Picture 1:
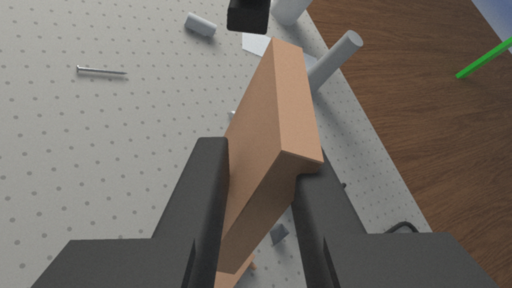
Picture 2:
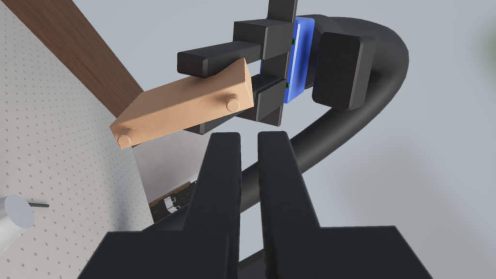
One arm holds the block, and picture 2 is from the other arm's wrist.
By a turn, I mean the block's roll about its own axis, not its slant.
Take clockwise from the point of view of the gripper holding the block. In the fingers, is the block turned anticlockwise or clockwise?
Clockwise
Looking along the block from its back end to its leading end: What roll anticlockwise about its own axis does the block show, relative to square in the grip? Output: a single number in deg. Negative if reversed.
-24
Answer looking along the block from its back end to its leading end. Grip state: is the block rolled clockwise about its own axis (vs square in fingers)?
Yes
